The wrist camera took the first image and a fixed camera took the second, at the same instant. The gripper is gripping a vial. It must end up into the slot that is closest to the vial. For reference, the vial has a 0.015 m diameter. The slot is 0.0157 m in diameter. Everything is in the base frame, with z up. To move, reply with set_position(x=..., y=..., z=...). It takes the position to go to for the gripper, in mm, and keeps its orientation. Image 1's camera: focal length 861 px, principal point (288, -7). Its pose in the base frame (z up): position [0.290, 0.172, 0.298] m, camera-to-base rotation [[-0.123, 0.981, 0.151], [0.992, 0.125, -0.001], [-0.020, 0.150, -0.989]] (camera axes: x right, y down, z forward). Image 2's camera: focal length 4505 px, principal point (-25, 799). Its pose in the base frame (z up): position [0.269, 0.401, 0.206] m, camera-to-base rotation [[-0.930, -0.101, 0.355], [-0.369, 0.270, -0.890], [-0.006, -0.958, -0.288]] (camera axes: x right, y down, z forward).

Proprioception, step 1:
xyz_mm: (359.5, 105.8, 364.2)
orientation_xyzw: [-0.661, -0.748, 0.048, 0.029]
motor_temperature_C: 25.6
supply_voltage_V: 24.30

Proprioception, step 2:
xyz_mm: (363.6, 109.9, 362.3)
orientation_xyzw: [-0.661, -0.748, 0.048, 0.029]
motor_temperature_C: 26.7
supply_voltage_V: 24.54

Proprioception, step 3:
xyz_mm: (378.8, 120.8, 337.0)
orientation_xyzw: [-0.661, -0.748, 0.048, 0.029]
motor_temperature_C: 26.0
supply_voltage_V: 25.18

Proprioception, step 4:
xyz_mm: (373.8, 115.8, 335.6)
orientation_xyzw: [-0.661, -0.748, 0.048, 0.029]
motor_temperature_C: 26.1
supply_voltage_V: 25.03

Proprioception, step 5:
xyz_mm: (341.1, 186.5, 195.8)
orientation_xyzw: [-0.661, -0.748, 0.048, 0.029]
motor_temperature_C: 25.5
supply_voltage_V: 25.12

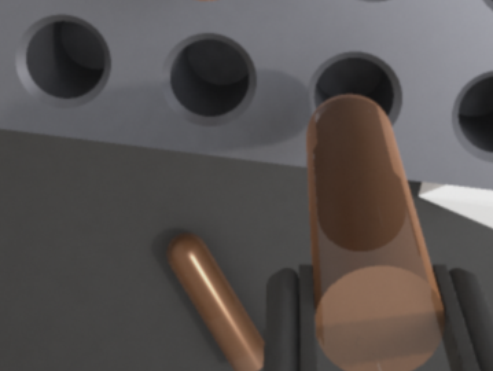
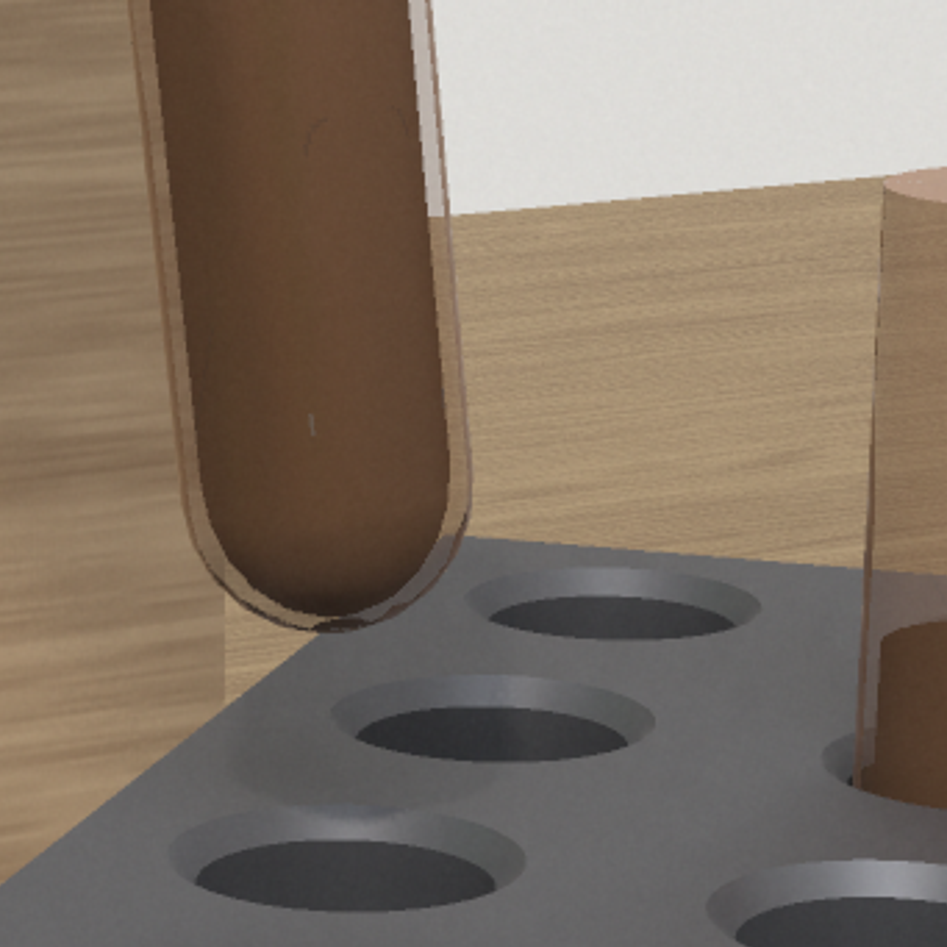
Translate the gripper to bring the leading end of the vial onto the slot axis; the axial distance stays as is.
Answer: set_position(x=340.0, y=188.4, z=195.8)
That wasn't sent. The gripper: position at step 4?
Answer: (373.8, 115.8, 335.6)
